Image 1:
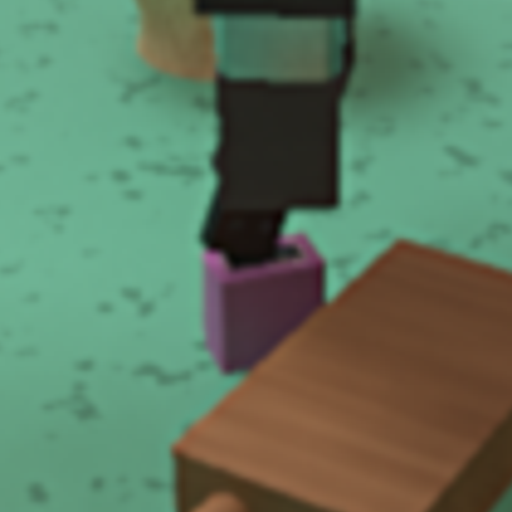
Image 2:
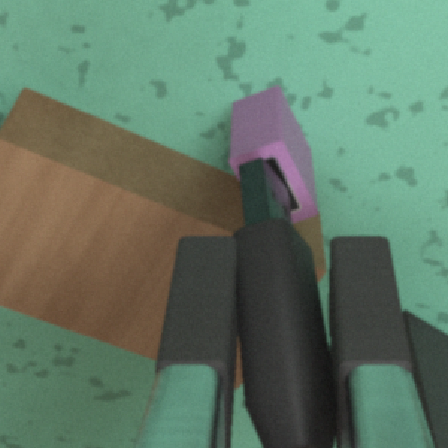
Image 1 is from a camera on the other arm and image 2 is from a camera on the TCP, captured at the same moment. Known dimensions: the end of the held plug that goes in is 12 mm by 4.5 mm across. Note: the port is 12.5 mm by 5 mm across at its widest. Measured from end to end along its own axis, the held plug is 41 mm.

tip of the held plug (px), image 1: (235, 250)
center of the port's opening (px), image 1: (263, 256)
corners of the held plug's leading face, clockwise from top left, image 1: (196, 239), (264, 246), (274, 261), (206, 254)
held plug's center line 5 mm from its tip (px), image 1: (245, 222)
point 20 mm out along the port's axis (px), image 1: (262, 143)
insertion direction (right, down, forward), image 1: [-0.02, 0.80, 0.60]
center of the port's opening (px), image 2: (274, 187)
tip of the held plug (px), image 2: (263, 176)
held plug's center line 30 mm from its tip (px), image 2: (287, 363)
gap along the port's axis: 2.3 mm
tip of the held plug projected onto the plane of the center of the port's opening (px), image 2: (263, 168)
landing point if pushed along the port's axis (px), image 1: (235, 262)
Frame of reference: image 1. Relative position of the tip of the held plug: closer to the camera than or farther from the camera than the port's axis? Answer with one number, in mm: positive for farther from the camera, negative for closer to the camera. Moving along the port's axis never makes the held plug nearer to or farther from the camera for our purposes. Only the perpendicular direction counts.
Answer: -1.8
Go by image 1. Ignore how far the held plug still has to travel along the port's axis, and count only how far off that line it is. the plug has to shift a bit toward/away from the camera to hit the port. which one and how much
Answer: away, 1.8 mm
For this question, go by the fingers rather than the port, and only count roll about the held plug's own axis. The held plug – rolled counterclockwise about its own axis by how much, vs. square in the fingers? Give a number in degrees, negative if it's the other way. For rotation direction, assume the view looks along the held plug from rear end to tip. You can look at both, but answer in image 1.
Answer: +22
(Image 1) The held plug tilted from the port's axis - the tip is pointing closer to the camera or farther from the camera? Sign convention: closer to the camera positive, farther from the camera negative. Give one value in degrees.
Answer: +5
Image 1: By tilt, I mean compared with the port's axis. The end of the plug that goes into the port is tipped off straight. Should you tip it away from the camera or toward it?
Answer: away
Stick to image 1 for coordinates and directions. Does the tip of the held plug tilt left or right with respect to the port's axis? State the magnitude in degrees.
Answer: left, 18°
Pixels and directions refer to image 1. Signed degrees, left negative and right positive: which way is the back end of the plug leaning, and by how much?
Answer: +18°
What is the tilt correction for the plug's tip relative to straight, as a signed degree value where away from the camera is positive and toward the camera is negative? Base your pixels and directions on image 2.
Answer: +18°
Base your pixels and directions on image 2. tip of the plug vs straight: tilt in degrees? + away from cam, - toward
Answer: -18°
